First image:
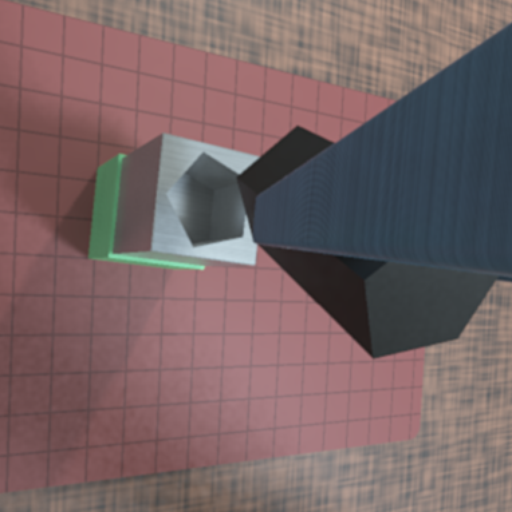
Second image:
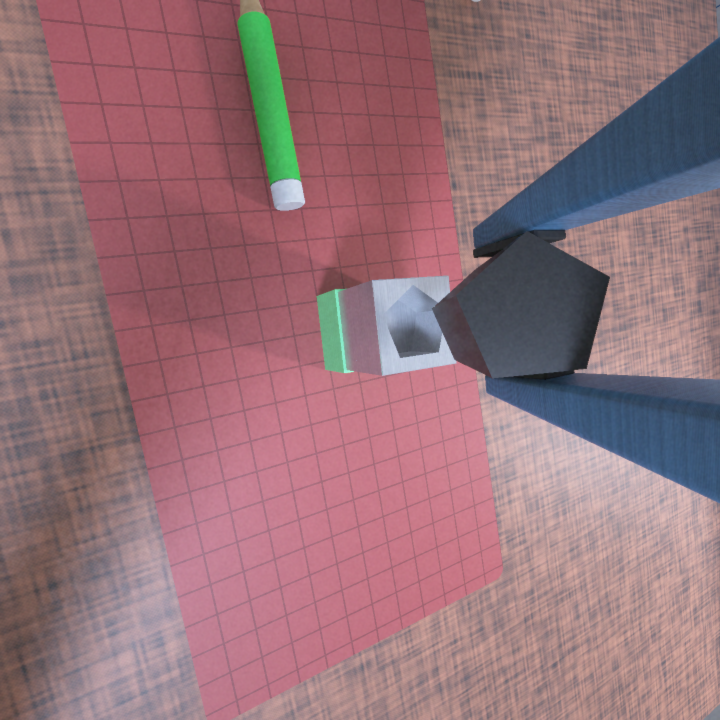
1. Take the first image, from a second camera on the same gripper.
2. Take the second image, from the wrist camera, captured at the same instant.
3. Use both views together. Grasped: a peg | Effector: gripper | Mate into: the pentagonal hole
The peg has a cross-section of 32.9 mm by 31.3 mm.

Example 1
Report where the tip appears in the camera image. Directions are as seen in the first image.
[290, 188]
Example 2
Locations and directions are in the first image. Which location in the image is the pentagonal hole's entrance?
[211, 202]
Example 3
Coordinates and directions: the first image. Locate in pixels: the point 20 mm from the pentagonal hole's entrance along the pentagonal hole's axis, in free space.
[241, 195]
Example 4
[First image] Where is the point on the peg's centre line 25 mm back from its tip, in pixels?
[341, 224]
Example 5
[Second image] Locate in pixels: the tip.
[479, 318]
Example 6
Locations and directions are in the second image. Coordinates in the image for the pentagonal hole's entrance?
[416, 323]
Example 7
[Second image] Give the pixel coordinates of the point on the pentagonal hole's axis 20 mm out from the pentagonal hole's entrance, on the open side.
[442, 321]
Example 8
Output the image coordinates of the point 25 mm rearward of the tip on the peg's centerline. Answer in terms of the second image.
[497, 315]
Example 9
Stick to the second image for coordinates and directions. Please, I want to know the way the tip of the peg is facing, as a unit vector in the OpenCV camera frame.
[0.08, -0.07, 0.99]
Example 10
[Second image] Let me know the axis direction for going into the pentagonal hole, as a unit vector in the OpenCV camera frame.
[-0.40, -0.03, 0.92]
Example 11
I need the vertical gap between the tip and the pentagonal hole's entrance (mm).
45.1
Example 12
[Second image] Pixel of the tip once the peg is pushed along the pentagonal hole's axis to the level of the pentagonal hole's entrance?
[413, 324]
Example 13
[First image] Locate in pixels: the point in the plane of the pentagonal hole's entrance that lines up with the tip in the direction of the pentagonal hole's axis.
[211, 206]
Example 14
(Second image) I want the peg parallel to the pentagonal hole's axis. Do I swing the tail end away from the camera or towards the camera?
Away
